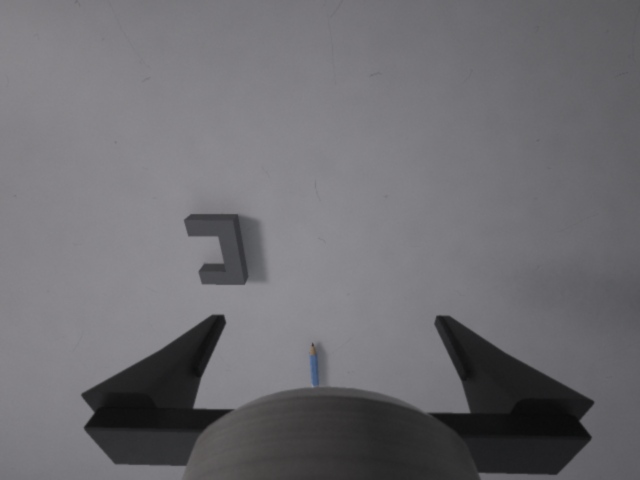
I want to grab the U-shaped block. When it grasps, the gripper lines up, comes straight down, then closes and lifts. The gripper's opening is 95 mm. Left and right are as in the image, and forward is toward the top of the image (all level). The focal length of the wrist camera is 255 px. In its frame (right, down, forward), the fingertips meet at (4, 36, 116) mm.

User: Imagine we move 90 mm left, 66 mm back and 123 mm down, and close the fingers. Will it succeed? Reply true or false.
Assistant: true

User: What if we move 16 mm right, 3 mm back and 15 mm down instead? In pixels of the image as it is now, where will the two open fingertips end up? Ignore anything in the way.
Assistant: (268, 301) and (454, 302)

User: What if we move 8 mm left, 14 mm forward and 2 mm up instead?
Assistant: (198, 298) and (424, 299)
